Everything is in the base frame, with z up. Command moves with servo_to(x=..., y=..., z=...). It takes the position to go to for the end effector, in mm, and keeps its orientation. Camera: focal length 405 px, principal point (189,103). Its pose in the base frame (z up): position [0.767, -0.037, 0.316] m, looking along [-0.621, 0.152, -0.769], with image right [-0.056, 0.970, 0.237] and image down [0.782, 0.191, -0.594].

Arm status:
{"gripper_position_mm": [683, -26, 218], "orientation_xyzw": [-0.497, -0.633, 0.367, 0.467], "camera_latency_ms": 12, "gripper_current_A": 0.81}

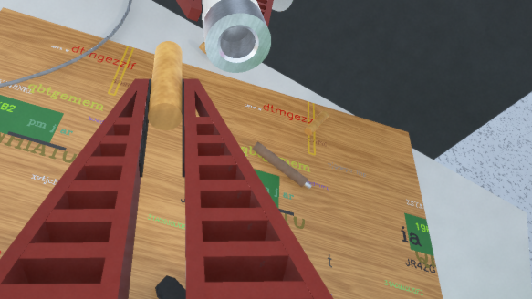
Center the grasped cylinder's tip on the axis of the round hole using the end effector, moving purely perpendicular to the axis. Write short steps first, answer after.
Now at [683, -26, 218]
Move by [-3, 24, 9]
x: 683 - 3 = 680
y: -26 + 24 = -2
z: 218 + 9 = 227
So: servo_to(x=680, y=-2, z=227)
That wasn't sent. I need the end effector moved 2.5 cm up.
servo_to(x=683, y=-26, z=243)
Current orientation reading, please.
[-0.497, -0.633, 0.367, 0.467]
